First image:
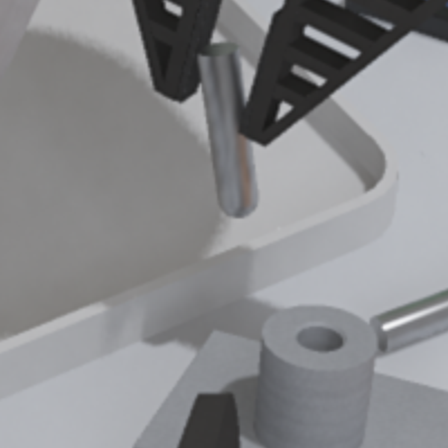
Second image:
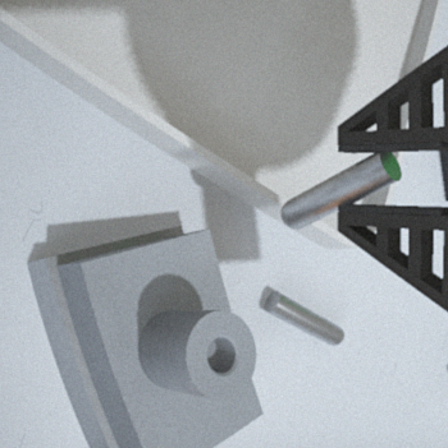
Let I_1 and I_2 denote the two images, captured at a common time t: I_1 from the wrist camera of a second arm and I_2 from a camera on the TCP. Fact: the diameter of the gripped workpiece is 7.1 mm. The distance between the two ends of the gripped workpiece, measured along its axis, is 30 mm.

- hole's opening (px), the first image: (320, 336)
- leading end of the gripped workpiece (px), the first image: (241, 216)
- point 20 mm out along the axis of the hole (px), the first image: (333, 224)
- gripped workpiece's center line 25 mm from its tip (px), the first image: (221, 77)
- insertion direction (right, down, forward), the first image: [-0.11, 0.83, 0.55]
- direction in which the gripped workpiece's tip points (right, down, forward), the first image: [0.09, 0.87, 0.49]
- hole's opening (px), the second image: (223, 355)
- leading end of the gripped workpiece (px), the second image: (285, 219)
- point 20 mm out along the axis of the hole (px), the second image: (299, 360)
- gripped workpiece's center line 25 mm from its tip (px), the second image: (371, 174)
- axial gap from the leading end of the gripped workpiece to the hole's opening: 2.3 mm
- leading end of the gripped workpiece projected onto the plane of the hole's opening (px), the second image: (278, 220)
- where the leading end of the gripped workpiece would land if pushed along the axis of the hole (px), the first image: (240, 227)

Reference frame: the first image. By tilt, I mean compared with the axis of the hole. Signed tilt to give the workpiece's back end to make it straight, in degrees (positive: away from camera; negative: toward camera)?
-4.3°

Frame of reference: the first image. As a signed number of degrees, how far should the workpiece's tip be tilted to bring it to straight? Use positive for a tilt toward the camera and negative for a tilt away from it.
-4.3°

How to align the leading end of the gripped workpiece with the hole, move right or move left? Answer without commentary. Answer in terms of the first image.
right

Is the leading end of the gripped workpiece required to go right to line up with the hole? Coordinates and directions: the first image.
yes

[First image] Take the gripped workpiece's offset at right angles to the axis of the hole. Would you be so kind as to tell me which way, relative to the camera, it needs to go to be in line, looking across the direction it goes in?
Toward the camera

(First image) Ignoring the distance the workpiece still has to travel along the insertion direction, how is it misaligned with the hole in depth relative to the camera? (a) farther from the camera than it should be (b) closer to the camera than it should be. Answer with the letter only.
a
